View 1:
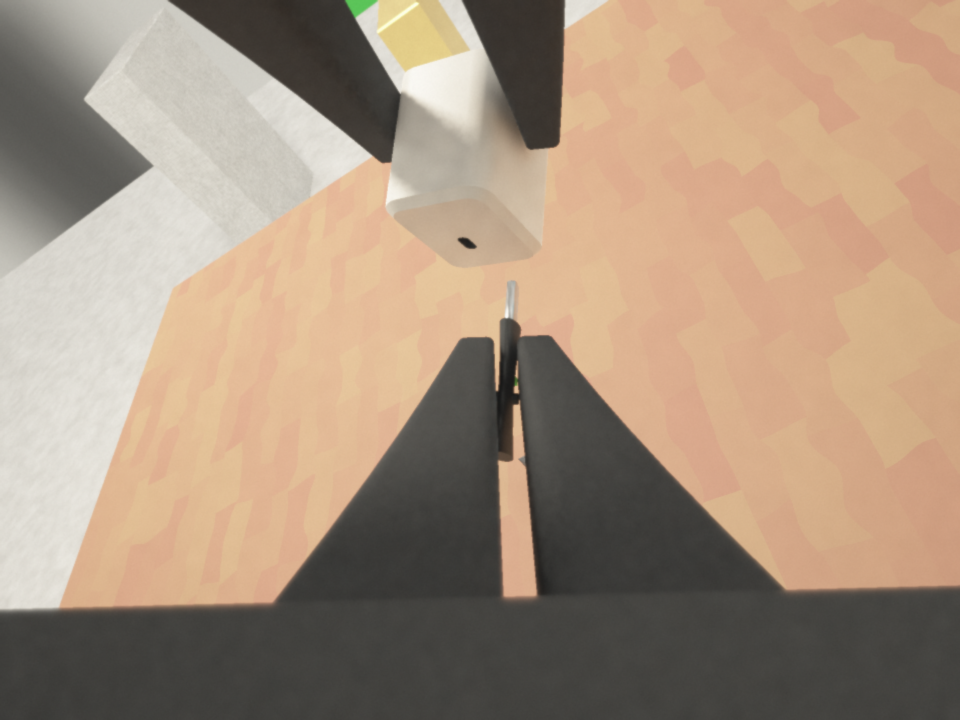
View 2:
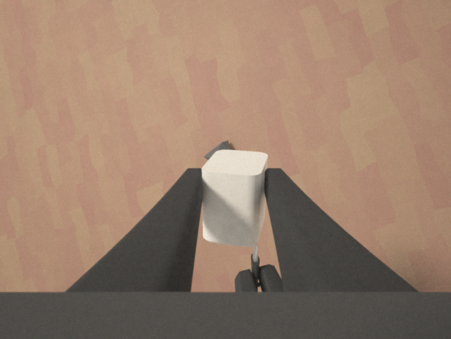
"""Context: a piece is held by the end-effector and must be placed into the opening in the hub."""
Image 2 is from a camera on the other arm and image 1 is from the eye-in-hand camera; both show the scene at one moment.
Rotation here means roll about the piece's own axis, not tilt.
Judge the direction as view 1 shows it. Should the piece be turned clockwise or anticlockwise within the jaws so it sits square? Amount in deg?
clockwise, 10°

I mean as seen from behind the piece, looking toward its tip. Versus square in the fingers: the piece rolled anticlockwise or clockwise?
anticlockwise

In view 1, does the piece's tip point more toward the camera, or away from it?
away

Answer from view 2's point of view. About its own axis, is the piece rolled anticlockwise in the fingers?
no
